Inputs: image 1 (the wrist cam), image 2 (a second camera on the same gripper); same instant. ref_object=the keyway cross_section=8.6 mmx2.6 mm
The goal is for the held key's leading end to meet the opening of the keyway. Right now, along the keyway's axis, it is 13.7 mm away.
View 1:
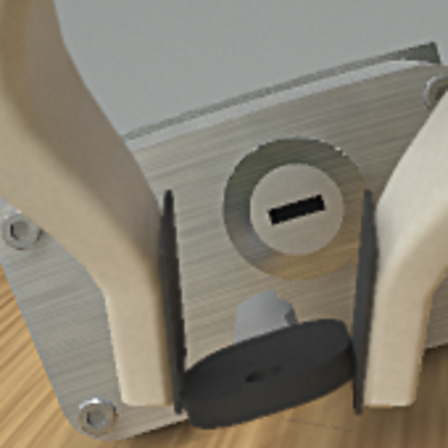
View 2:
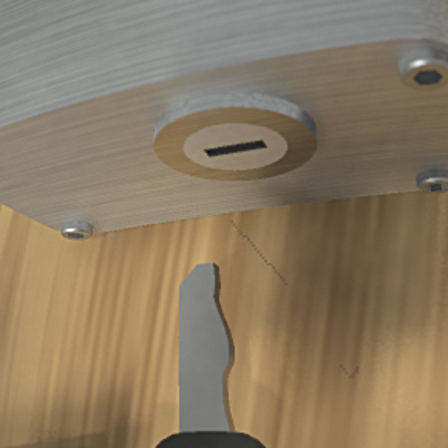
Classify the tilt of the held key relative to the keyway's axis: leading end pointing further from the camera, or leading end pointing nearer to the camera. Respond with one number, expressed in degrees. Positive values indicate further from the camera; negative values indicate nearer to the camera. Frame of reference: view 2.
0

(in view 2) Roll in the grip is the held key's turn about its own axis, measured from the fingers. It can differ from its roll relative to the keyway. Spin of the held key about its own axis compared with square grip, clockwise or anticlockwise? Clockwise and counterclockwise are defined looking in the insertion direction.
anticlockwise

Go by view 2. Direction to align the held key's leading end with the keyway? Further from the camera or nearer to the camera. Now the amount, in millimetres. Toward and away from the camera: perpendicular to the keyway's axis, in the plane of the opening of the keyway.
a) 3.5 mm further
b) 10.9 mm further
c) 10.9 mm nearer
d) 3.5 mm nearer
c

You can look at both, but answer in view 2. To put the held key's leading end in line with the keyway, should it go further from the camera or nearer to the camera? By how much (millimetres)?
nearer, 10.9 mm

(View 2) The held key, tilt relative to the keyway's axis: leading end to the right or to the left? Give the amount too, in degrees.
0°

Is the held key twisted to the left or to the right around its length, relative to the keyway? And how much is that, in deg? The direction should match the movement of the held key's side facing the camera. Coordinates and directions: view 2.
left, 1°

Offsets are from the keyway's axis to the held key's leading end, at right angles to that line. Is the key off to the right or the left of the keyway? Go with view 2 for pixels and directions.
It's off to the left.
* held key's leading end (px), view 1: (268, 298)
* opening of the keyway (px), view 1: (296, 209)
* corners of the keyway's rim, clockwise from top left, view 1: (267, 210), (321, 193), (326, 209), (272, 225)
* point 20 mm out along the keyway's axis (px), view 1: (301, 233)
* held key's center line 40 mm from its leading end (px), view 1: (268, 388)
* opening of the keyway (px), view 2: (235, 148)
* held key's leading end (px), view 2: (208, 265)
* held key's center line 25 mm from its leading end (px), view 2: (209, 436)
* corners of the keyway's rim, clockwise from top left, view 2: (202, 149), (262, 139), (267, 147), (209, 157)
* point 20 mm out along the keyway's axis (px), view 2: (235, 288)
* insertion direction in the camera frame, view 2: [-0.03, -0.99, 0.14]
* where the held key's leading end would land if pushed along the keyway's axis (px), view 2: (208, 180)
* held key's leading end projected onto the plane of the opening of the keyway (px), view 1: (267, 276)

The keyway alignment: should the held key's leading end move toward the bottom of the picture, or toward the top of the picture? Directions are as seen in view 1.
up

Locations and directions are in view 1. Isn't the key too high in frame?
No

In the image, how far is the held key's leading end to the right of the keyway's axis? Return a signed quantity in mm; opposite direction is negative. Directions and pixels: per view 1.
-4.4

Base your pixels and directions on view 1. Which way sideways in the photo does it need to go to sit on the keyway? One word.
right
